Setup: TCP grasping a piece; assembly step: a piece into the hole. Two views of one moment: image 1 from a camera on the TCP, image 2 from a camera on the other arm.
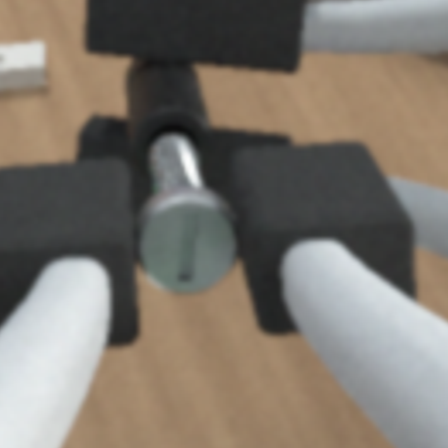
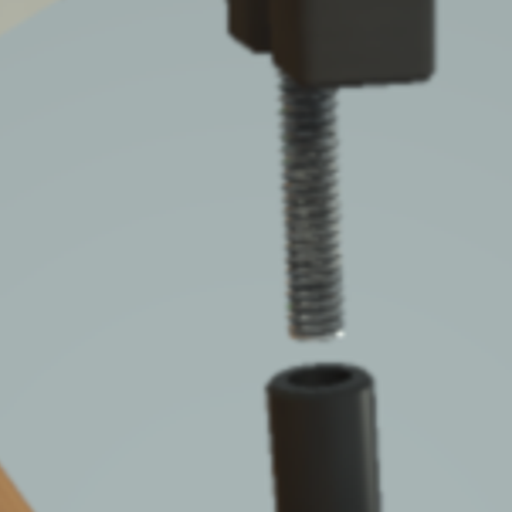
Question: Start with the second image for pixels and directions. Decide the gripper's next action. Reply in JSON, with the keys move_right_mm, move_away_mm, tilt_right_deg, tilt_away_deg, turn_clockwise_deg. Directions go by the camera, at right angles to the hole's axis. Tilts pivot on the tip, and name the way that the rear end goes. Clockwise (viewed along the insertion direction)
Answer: {"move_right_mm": 0.0, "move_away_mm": -0.2, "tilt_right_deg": -2, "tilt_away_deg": -1, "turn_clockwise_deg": 0}
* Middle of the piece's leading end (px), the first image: (172, 157)
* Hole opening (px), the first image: (173, 148)
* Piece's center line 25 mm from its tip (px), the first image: (187, 242)
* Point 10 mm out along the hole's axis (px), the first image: (178, 180)
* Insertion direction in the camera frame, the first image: [-0.03, -0.32, 0.95]
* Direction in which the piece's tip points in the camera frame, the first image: [-0.03, -0.29, 0.96]
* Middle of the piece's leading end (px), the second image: (316, 334)
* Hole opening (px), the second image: (319, 377)
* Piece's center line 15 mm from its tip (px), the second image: (307, 102)
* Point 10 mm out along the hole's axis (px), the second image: (309, 229)
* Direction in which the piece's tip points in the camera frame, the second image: [0.04, 0.91, 0.42]
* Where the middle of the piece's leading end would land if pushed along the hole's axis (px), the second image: (319, 376)
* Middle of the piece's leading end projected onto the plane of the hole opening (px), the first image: (171, 148)
